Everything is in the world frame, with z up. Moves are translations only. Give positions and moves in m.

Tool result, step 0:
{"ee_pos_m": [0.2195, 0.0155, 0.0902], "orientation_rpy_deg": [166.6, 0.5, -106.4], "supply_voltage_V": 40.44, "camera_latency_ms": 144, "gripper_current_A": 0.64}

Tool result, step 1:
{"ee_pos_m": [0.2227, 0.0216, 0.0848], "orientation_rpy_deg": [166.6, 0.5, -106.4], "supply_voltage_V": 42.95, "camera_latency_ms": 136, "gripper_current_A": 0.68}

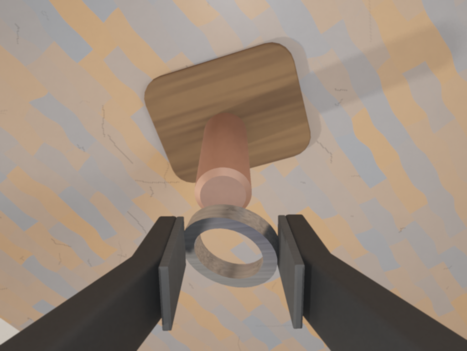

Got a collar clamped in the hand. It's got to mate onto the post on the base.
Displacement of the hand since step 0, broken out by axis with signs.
[0.0032, 0.0061, -0.0054]
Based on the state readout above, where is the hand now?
[0.2227, 0.0216, 0.0848]
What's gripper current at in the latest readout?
0.68 A
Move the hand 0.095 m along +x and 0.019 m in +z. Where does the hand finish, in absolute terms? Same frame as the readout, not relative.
[0.3177, 0.0216, 0.1038]
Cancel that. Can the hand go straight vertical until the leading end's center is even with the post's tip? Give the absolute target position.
[0.2227, 0.0216, 0.0644]
